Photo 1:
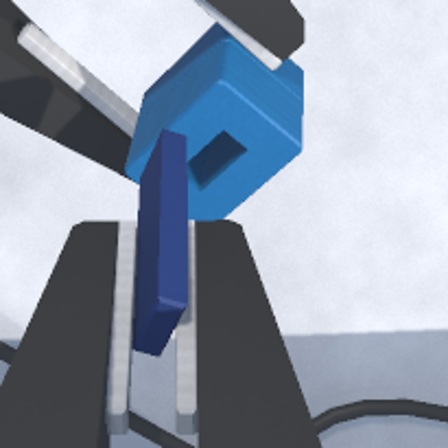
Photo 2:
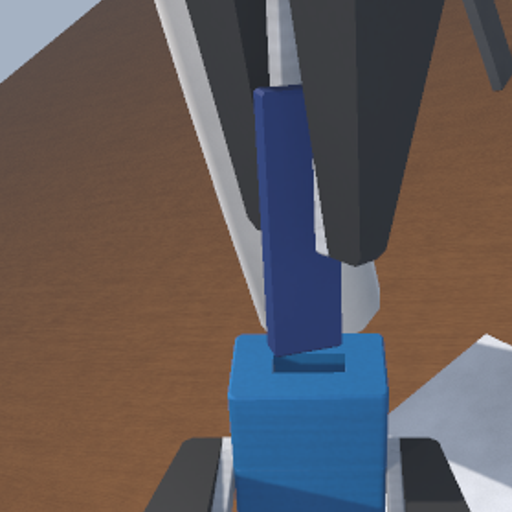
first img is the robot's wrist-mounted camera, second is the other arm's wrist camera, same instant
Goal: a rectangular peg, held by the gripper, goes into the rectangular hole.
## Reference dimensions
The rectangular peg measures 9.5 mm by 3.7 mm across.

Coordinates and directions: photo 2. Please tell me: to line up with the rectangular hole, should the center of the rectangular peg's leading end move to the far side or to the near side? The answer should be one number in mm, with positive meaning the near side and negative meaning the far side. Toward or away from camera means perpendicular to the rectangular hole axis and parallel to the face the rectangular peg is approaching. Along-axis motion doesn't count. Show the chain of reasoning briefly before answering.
Photo 2: tip at (305,347), rectangular hole at (308,363)
Photo 1: tip at (163,155), rectangular hole at (211,161)
Let g be the gap along the axis, d the offset away from photo 2's camera, and s the offset to the right in photo 2
s ≈ -0.5 mm
In photo 2 it looks 2.1 mm out along the axis: 0.83 g + 0.55 d = 2.1
In photo 1 it looks -7.0 mm across the axis (right is positive): 0.83 d - 0.55 s = -7.0
Solving: g = 8.3 mm, d = -8.8 mm
Final answer: -8.8

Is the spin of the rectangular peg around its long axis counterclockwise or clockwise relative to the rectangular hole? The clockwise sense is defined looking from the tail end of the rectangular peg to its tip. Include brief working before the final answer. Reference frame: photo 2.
Across its tip, its midline runs from (274,353) to (334,342)
Matched to the rectangular hole, that would run from (273,348) to (336,346)
So it's rolled about 20° counterclockwise
Final answer: counterclockwise

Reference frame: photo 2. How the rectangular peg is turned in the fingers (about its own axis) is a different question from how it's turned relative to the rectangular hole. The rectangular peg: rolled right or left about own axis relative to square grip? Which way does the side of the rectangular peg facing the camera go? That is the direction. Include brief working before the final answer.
Across its tip, its midline runs from (274,353) to (334,342)
Square in the fingers, that would run from (280,357) to (328,338)
So it's rolled about 22° left
Final answer: left

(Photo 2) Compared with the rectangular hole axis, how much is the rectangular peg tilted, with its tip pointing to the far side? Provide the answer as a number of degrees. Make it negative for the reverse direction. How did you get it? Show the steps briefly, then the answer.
If it were straight, the rectangular peg would be seen about 57° from end-on
It's seen about 64° from end-on
Its tail end leans 64 - 57 = 7° to the far side, so its tip points to the near side
Final answer: -7

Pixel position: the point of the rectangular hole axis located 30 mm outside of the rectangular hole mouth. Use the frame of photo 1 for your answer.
(194,287)

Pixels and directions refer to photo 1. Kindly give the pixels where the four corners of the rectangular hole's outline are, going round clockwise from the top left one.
(176,172), (223,129), (248,149), (200,192)

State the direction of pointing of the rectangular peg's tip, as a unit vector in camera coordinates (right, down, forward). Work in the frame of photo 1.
[0.01, -0.58, 0.81]

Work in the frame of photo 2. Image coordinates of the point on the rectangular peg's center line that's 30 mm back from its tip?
(297,125)

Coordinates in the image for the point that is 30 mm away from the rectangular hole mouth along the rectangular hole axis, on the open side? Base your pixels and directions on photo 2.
(304,172)

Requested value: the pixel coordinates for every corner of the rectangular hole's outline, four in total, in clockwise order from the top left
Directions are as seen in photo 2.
(273,354), (344,353), (345,372), (271,373)

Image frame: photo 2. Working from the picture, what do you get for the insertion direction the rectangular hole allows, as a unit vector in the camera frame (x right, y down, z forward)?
[0.00, 0.83, 0.56]

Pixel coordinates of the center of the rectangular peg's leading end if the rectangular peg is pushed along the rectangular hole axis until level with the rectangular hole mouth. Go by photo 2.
(306,397)

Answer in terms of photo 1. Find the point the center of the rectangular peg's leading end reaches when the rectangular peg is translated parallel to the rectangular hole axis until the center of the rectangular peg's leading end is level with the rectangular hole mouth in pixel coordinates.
(169,125)
